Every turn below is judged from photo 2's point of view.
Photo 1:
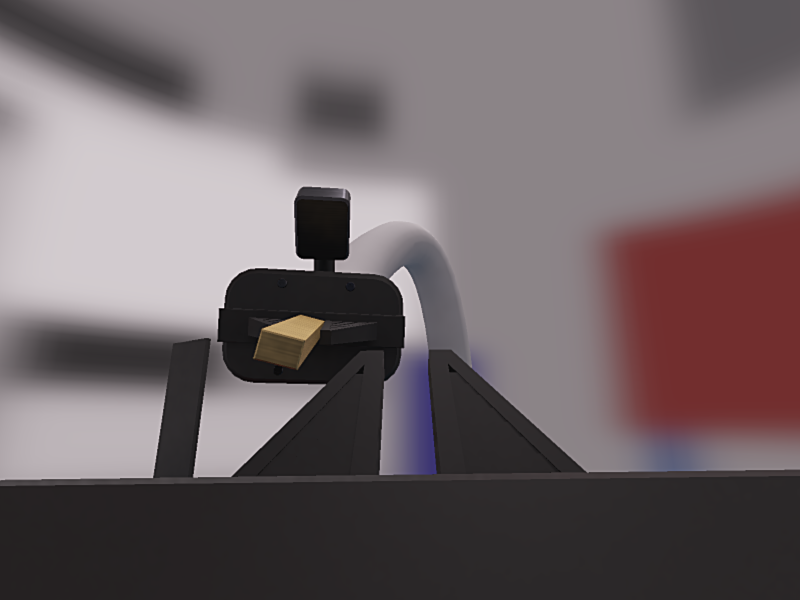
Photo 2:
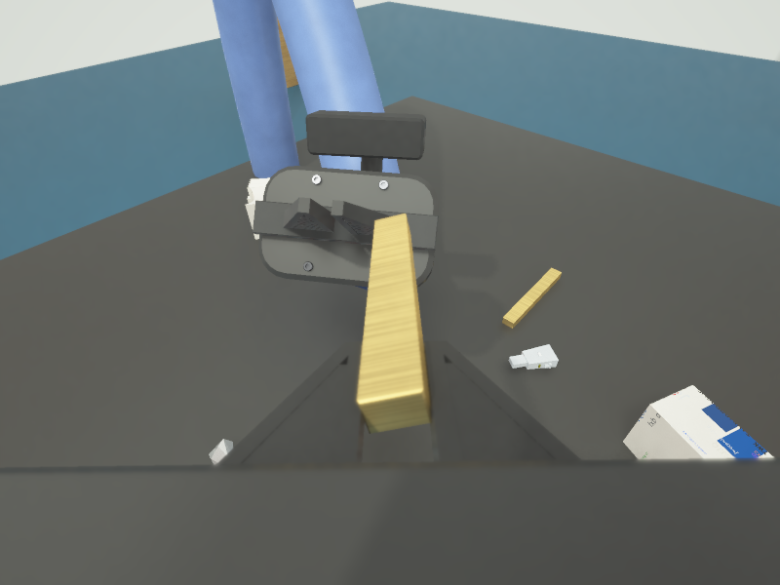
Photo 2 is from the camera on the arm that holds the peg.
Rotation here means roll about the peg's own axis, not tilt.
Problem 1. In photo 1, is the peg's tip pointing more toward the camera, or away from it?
Toward

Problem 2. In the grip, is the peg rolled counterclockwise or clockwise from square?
Counterclockwise
